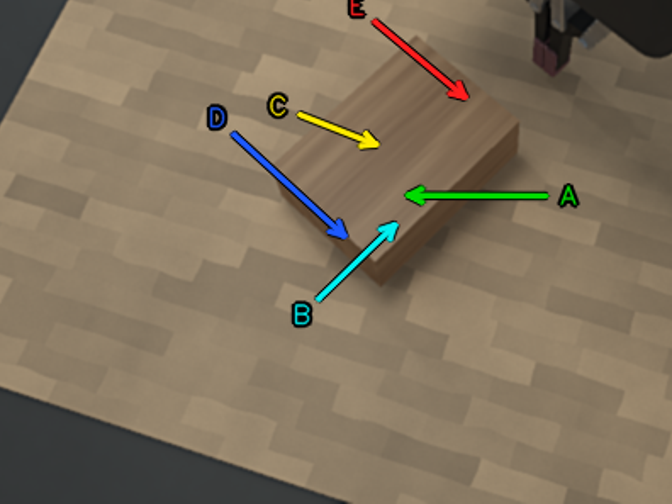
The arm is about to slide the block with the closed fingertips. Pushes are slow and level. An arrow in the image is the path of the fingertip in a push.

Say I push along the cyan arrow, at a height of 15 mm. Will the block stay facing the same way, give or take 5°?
No.
